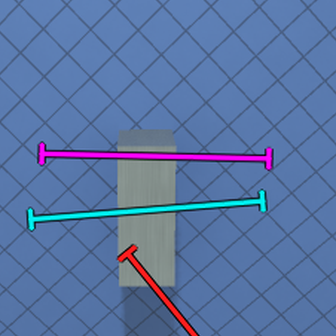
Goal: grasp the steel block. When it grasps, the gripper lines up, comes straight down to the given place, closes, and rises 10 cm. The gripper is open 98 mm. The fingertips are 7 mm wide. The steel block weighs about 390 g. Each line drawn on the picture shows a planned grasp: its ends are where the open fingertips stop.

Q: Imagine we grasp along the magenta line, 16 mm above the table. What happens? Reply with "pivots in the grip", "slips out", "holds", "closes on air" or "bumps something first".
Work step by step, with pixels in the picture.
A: Open fingertips: (41, 153) and (268, 158)
Way in: clear.
The fingers overlap it by 18 mm from their tips.
Width at the pads: 23 mm
Once gripped, the pads press on it head-on.
Weight: about 390 g
Center of mass: (146, 205), 22 mm horizontally from the middle of where it's gripped
The pads can hold that.
Answer: holds
